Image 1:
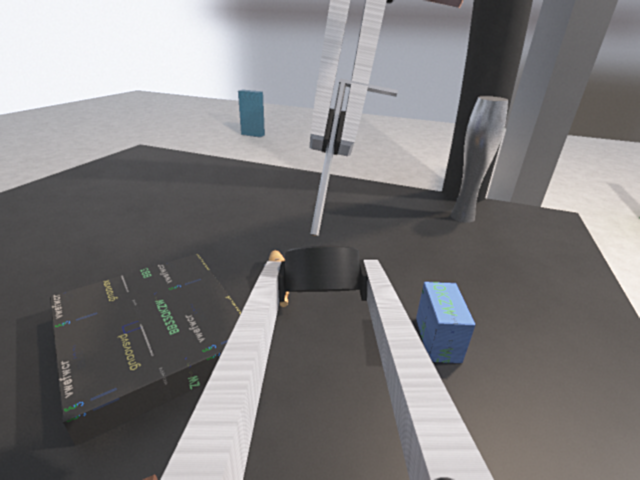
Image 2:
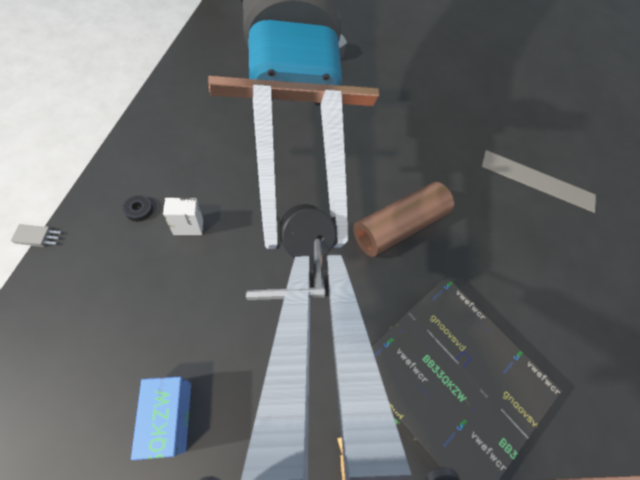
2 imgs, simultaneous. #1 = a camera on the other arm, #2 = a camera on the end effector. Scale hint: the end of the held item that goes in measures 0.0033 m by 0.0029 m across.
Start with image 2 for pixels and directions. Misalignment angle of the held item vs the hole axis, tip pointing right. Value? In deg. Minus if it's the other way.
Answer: 12
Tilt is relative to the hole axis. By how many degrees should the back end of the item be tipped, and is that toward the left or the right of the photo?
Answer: 12°, toward the right.
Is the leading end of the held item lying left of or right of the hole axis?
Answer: left
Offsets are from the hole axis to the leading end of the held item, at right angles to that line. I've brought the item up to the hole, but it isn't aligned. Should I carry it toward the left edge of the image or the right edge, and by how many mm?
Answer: The right edge, 3 mm
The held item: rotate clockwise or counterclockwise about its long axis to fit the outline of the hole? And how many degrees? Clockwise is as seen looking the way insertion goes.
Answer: Can't tell exactly from this view: probably between 37° clockwise and 4° counterclockwise. A closer look or another angle would help.
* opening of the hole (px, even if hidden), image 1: (307, 252)
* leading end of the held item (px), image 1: (314, 235)
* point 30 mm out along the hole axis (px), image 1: (306, 182)
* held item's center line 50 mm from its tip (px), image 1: (334, 125)
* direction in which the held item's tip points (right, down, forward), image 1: [-0.18, 0.97, -0.17]
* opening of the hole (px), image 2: (320, 238)
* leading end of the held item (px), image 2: (317, 241)
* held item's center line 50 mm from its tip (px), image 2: (318, 272)
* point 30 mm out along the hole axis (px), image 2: (334, 253)
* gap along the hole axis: 7 mm
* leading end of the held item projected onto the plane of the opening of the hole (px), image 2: (314, 238)
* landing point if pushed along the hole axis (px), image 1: (314, 251)
